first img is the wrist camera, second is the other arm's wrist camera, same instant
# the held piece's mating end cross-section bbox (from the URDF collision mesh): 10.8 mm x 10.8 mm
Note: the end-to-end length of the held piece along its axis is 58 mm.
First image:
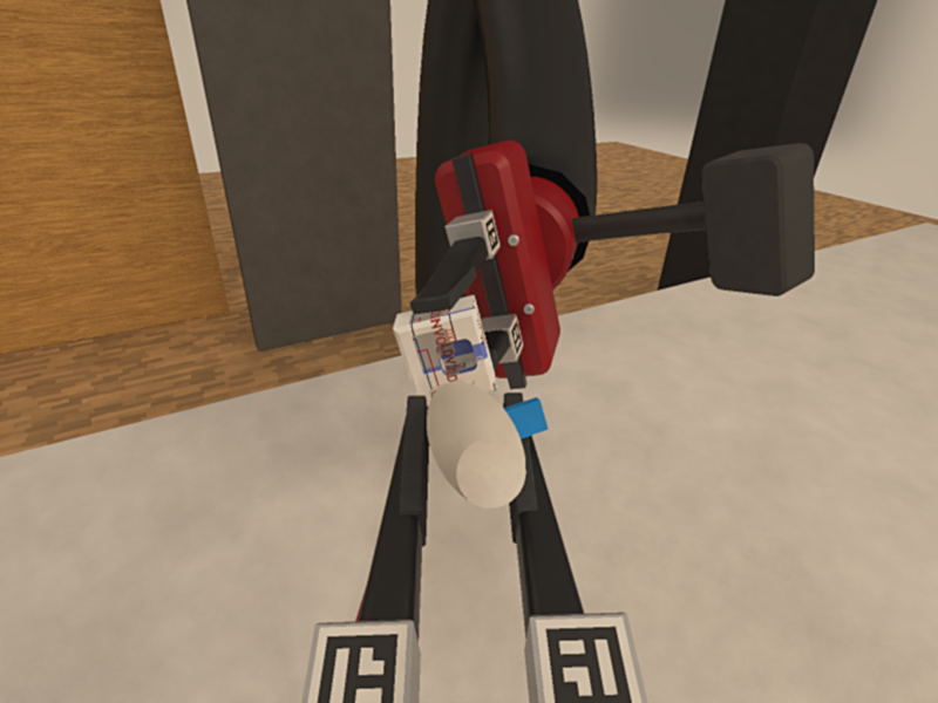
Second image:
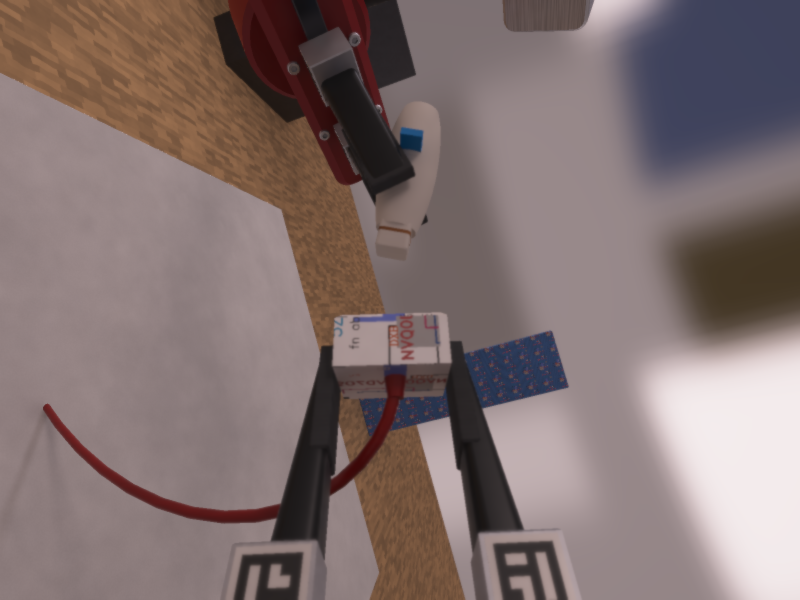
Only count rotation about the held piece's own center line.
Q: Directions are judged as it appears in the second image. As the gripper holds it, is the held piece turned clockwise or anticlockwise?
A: clockwise
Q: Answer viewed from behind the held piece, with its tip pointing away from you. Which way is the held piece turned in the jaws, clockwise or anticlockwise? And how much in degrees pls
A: 15.2° anticlockwise
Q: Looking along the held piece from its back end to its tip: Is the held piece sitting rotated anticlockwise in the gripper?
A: yes
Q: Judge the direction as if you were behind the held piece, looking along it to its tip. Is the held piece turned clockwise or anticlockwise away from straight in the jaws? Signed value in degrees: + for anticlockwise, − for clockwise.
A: 15.2
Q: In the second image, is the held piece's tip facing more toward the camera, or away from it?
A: toward
